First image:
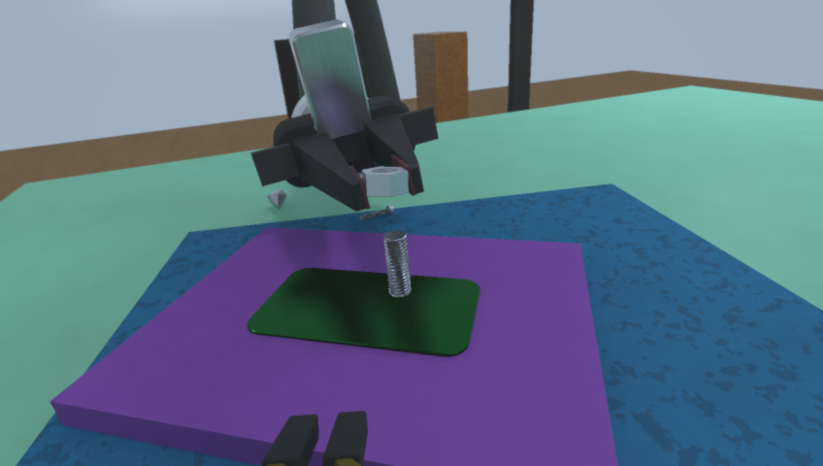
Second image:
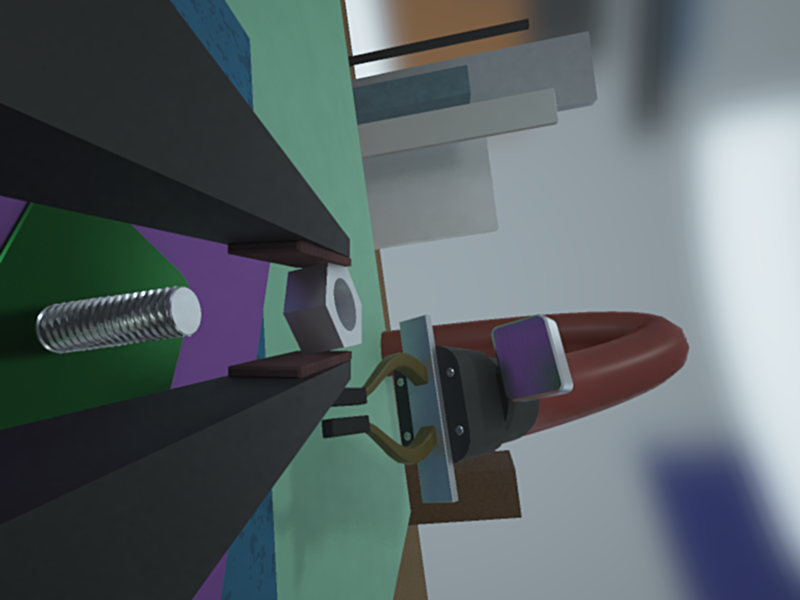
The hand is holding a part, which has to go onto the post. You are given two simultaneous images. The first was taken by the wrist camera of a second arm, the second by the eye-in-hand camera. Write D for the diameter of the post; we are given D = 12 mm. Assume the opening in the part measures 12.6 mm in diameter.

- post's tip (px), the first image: (394,235)
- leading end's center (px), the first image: (385,192)
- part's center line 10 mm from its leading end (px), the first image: (384,170)
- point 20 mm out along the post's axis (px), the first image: (391,198)
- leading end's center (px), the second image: (306,313)
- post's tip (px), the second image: (186,310)
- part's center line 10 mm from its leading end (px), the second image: (344,304)
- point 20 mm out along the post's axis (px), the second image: (268,299)
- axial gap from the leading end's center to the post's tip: 25.9 mm
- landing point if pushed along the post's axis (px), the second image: (205,326)
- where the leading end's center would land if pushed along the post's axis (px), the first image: (390,241)

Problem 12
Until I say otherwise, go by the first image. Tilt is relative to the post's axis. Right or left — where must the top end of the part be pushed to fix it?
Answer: It must be pushed to the left.

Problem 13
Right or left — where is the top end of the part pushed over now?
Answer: It is pushed over to the right.

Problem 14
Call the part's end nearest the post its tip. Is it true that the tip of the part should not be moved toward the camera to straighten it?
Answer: Yes

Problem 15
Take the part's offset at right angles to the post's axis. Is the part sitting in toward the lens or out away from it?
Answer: in

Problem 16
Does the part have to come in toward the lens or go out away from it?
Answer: out
